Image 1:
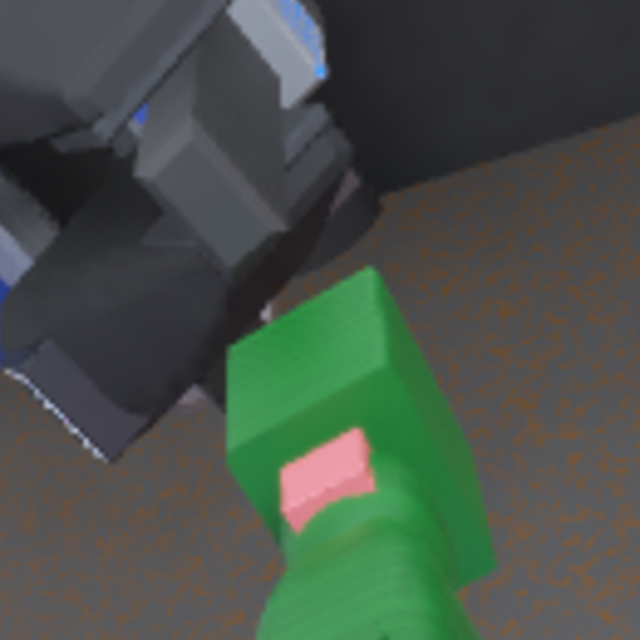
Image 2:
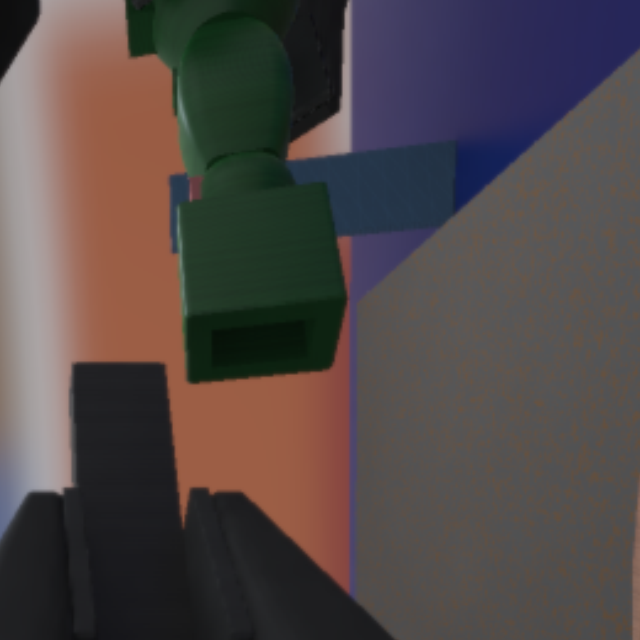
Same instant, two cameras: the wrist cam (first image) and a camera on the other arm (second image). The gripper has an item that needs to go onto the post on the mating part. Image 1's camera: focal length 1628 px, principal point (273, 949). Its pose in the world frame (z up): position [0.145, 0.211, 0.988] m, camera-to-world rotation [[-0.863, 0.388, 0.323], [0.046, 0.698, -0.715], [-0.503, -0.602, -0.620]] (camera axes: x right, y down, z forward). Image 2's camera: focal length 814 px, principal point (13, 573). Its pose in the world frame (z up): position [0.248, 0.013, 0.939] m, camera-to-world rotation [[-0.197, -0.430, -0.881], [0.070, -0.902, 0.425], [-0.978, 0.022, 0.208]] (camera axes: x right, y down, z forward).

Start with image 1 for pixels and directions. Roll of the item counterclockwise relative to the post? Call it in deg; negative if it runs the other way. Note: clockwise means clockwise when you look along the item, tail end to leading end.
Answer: -11.8
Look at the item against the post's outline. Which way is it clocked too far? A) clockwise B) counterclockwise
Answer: A
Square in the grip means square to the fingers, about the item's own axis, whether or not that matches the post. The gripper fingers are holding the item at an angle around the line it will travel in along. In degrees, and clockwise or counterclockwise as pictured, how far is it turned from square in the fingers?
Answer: 30.1 degrees, counterclockwise
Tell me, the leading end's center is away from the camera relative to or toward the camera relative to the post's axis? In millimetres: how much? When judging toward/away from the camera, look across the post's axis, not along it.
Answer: 14.9 mm away
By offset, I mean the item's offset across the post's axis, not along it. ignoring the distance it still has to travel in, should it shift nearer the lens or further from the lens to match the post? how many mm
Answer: nearer the lens, 14.9 mm
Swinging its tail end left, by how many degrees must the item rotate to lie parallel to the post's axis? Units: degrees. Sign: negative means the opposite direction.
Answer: +0.2
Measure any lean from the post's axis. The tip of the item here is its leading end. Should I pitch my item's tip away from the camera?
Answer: Yes.
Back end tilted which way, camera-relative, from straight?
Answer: Away from the camera.
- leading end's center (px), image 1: (352, 403)
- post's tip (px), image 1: (211, 206)
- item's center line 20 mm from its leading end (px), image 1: (366, 521)
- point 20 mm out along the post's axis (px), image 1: (206, 295)
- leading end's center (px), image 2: (261, 344)
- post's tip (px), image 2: (115, 373)
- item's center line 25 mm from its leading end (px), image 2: (244, 200)
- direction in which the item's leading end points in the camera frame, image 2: [-0.03, 0.91, -0.42]
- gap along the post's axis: 3.7 mm
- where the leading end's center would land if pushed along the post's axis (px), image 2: (265, 367)
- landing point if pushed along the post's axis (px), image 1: (350, 386)
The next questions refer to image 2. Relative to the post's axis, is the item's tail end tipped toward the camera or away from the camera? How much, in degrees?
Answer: 0.7° toward
